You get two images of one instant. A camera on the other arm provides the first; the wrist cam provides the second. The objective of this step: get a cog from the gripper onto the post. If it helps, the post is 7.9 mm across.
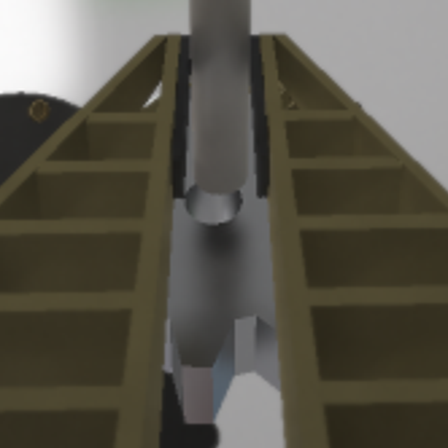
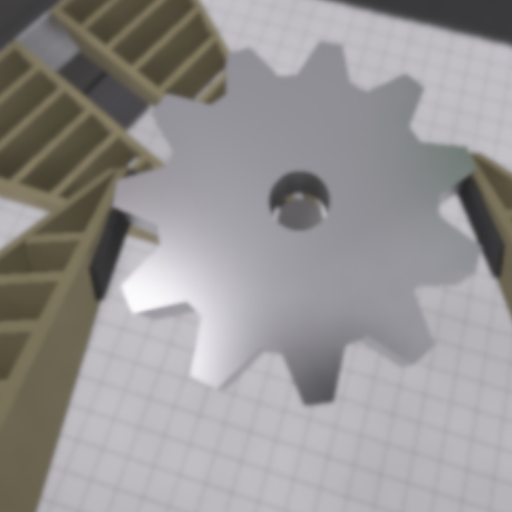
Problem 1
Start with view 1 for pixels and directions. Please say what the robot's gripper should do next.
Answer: Shift the cog 1.1 mm right and 1.0 mm toward the camera. Then slide it straight on.

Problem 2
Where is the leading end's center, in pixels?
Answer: (213, 200)

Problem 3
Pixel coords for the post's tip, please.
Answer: (220, 174)

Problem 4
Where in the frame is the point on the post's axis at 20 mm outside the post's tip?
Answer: (221, 264)

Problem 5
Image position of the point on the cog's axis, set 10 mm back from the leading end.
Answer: (213, 244)

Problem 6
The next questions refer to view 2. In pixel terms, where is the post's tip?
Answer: (300, 220)

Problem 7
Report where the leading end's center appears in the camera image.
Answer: (300, 220)

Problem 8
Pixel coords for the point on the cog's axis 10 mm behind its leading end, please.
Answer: (299, 204)

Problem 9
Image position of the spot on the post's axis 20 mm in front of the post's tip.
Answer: (299, 188)

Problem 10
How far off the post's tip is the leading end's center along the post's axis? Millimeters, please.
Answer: 6.6 mm

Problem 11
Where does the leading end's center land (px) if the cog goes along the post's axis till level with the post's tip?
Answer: (300, 229)

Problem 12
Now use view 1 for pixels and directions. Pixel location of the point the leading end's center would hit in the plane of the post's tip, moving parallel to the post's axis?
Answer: (213, 168)
